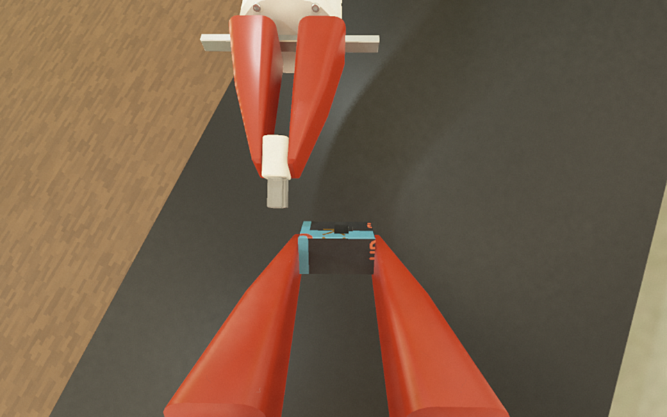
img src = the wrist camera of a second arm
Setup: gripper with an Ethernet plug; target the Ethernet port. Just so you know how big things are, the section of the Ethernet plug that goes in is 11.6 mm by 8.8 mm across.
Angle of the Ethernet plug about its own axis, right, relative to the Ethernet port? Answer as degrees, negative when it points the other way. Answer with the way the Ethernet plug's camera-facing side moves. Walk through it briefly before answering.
Across its tip, its midline runs from [267, 207] to [284, 207]
Matched to the Ethernet port, that would run from [267, 207] to [284, 207]
So it's rolled about 0°
Final answer: 0
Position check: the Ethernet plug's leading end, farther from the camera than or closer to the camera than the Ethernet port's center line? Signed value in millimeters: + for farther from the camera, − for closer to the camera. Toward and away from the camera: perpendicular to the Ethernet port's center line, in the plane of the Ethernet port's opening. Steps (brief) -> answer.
Tip at [276, 207], Ethernet port at [341, 228]
Gap along the axis ≈ 11.7 mm
Pushed straight in, it lands at [277, 228]
Its miss has a component of 2.2 px farther from the camera
Scale that way ≈ 0.76 px/mm
Offset = 2.2 / 0.76 = 2.9 mm
Final answer: 2.9
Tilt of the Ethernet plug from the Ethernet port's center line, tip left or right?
Left
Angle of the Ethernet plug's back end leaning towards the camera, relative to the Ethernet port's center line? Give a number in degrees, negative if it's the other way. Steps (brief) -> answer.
If it were straight, the Ethernet plug would be seen about 71° from end-on
It's seen about 92° from end-on
Its back end leans 92 - 71 = 21° farther from the camera, so its tip points closer to the camera
Final answer: -21
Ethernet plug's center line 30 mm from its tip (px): [277, 149]
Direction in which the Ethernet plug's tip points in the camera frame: [-0.01, 1.00, -0.03]
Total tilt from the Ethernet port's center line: 21 degrees
